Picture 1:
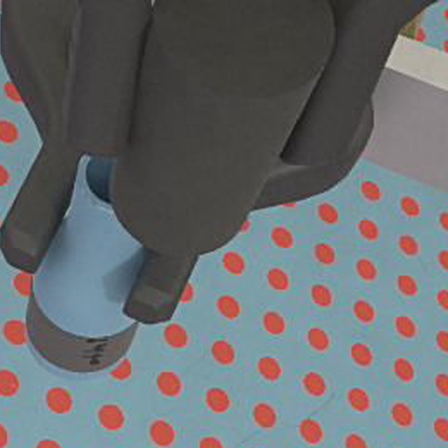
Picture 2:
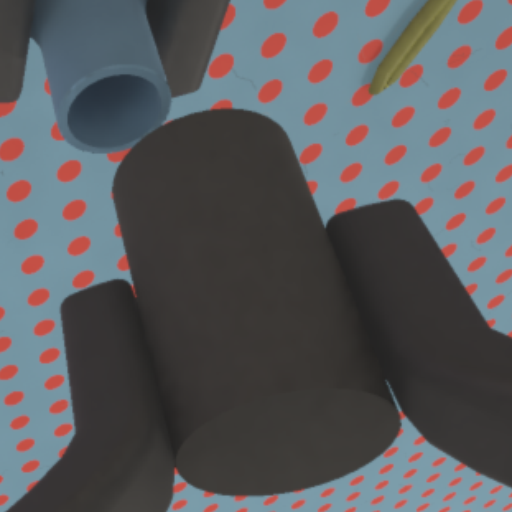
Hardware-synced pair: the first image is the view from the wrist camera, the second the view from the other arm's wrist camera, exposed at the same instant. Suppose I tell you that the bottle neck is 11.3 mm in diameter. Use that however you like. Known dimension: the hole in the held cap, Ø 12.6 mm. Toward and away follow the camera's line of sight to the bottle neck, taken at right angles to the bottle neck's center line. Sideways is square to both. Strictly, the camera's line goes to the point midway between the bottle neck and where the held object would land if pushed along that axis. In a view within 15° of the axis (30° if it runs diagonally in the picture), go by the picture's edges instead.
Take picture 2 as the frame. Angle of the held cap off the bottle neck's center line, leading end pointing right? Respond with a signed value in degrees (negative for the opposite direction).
1

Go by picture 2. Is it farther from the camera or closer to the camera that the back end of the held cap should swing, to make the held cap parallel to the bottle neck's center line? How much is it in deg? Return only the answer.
closer, 1°

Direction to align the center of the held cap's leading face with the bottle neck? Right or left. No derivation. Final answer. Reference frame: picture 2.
left

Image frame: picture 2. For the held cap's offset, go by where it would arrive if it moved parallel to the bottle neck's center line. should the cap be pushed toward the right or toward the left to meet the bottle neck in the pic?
toward the left

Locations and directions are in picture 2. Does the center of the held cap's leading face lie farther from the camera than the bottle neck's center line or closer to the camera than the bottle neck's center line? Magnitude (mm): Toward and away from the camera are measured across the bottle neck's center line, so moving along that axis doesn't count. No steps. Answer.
farther, 6 mm
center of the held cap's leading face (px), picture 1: (179, 194)
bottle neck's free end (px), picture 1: (120, 175)
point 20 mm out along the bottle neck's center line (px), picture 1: (148, 74)
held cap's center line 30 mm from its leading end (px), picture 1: (241, 26)
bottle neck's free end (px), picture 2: (114, 112)
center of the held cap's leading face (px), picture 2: (200, 174)
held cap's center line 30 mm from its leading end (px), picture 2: (282, 439)
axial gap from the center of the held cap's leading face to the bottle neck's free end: 6 mm
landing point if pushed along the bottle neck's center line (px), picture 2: (187, 135)
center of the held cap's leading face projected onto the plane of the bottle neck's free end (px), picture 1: (169, 219)

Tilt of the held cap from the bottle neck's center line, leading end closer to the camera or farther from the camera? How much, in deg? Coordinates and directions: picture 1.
farther, 1°

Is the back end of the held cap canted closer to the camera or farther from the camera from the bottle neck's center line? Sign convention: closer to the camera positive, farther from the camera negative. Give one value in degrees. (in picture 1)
1
